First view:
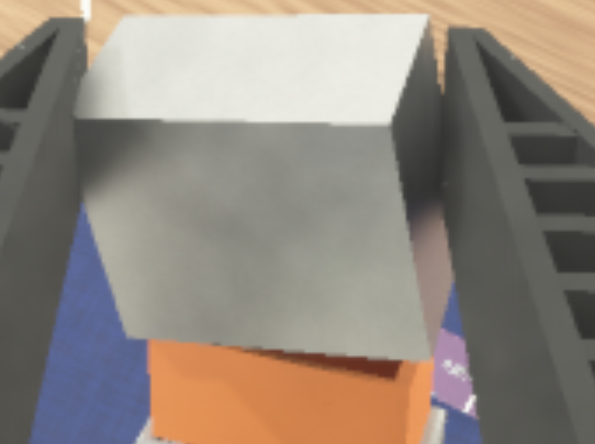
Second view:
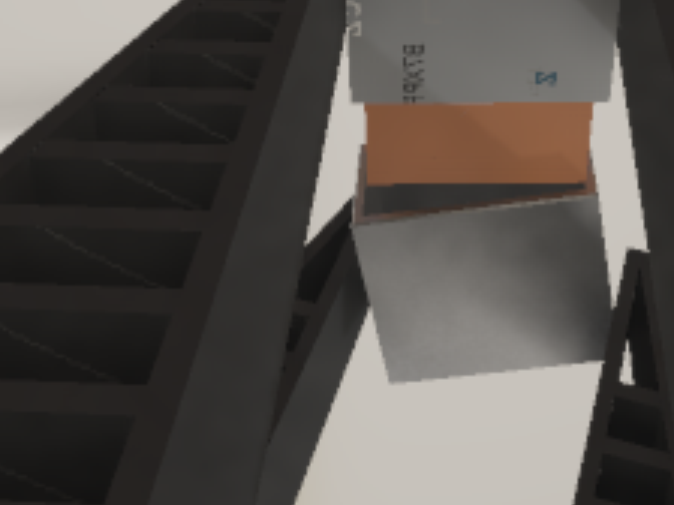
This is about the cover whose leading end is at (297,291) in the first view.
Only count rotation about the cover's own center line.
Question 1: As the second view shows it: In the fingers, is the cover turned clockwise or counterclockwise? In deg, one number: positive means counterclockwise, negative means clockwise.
16
